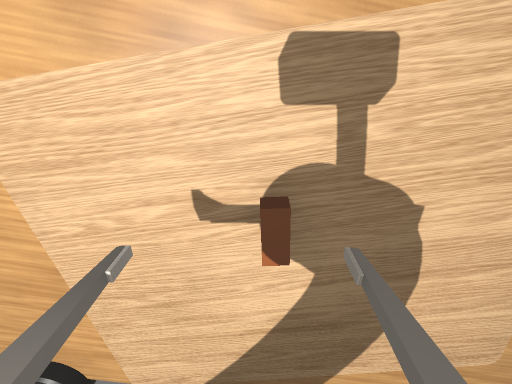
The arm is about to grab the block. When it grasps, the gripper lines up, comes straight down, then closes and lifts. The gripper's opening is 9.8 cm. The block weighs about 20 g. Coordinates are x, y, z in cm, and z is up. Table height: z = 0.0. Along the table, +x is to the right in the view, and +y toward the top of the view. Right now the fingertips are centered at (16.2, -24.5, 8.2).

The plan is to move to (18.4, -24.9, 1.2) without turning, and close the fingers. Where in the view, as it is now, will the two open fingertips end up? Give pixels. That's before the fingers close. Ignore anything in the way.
(209, 193) and (344, 194)

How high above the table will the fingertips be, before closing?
1.2 cm

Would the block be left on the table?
Yes.

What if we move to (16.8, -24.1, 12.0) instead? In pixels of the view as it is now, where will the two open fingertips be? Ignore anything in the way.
(88, 319) and (405, 323)

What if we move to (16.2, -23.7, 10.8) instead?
(91, 279) and (371, 281)

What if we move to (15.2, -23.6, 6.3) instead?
(127, 213) and (317, 214)
